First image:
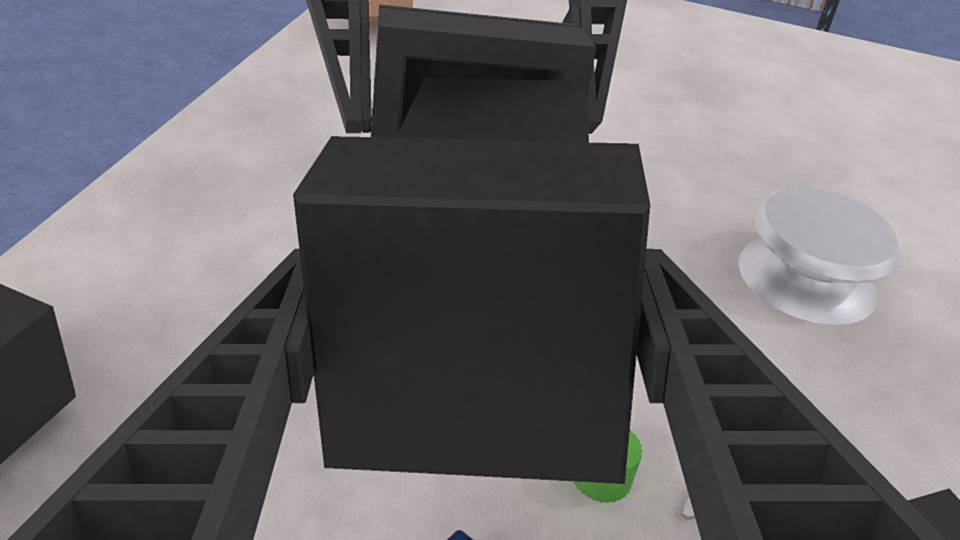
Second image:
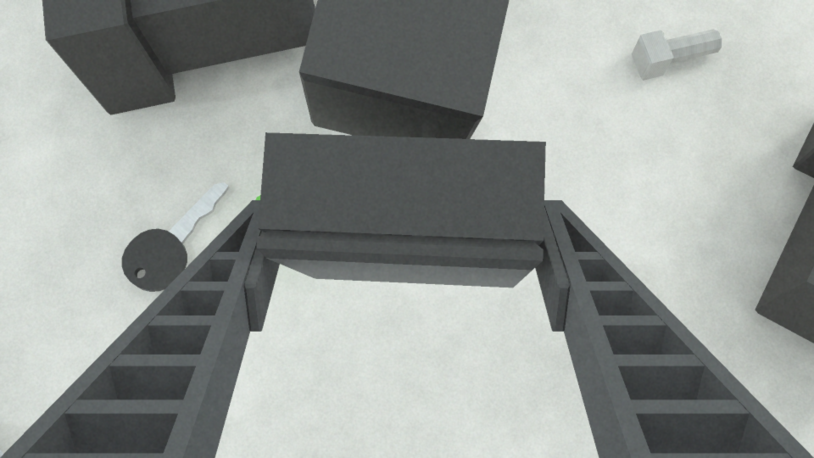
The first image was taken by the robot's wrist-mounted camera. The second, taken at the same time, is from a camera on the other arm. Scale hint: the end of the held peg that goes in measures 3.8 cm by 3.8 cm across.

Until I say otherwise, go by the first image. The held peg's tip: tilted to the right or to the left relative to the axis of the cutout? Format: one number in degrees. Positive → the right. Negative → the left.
10
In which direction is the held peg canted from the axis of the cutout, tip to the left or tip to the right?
Right
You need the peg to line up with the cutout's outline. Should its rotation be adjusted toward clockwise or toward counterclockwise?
It should be adjusted toward clockwise.
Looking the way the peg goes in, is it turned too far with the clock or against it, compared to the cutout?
Against it
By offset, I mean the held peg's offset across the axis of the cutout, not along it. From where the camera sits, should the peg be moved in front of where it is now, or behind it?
in front
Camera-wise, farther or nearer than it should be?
Farther
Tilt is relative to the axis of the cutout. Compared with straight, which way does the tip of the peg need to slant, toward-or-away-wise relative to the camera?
Toward the camera
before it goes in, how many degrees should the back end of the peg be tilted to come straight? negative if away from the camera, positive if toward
-3°
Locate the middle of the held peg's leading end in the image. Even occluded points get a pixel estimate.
(504, 153)
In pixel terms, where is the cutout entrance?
(476, 140)
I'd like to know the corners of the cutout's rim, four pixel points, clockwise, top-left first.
(406, 58), (562, 73), (539, 213), (394, 203)
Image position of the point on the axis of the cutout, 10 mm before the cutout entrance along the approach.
(479, 155)
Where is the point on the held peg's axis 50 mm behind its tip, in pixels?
(488, 245)
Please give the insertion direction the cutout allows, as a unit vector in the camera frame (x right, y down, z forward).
[-0.09, -0.48, 0.87]
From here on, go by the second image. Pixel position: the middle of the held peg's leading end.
(386, 124)
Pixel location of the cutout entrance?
(412, 167)
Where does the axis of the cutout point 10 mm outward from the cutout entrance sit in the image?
(414, 124)
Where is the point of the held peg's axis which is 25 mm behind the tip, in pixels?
(411, 21)
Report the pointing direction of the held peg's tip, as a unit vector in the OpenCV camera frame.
[-0.22, 0.97, -0.13]
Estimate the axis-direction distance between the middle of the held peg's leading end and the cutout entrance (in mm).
9.6 mm
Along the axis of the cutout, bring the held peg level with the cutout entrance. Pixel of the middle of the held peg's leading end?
(384, 166)
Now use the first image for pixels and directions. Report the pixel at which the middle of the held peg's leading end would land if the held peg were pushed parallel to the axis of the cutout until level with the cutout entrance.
(500, 139)
